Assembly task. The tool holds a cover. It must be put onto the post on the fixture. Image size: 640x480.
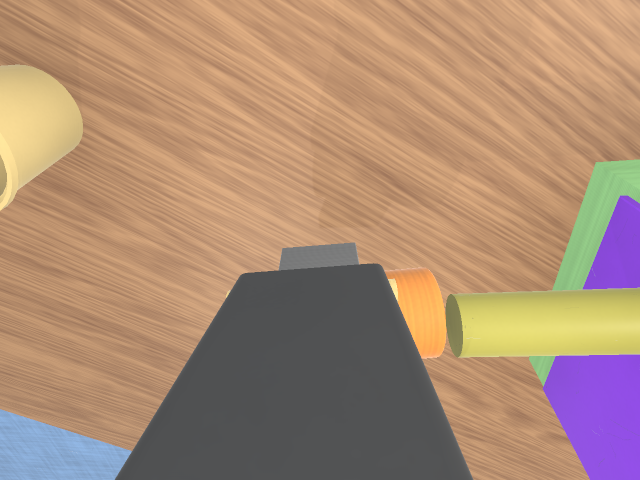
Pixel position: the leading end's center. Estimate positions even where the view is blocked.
(429, 311)
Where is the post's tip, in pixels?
(453, 325)
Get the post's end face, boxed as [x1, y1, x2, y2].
[445, 294, 462, 357]
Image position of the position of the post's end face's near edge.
(462, 325)
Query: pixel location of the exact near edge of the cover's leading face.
(444, 309)
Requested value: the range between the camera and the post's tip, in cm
10.0 cm
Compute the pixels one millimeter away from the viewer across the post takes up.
1.0
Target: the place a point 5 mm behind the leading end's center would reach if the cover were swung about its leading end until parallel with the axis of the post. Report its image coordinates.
(410, 311)
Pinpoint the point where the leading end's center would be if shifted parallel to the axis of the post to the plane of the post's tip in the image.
(444, 310)
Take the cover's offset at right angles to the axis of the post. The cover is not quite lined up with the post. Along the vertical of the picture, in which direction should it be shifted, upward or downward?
Downward
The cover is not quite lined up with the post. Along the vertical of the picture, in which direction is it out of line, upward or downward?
Upward
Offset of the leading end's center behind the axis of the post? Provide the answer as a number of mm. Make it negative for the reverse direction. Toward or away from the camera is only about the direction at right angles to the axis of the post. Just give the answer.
8.0
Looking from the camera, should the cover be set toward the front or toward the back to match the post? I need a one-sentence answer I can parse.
It should be set toward the front.
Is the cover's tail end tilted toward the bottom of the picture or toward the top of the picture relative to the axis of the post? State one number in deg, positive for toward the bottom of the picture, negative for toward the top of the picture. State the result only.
4
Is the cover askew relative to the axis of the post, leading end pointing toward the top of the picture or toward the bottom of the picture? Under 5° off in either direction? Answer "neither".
neither
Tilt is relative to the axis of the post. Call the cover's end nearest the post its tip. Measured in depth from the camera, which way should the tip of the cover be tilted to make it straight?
Toward the camera
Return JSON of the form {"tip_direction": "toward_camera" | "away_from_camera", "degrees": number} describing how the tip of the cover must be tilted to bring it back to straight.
{"tip_direction": "toward_camera", "degrees": 6}
